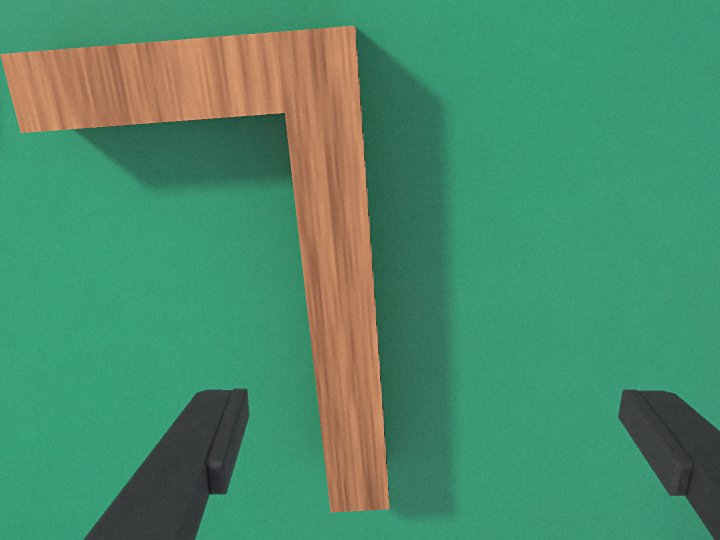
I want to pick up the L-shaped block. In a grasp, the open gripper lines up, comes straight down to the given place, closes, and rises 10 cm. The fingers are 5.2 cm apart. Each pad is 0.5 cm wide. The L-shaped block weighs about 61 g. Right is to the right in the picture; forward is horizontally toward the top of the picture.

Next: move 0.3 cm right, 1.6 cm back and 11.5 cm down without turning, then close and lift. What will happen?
A finger hits the L-shaped block on the way in.
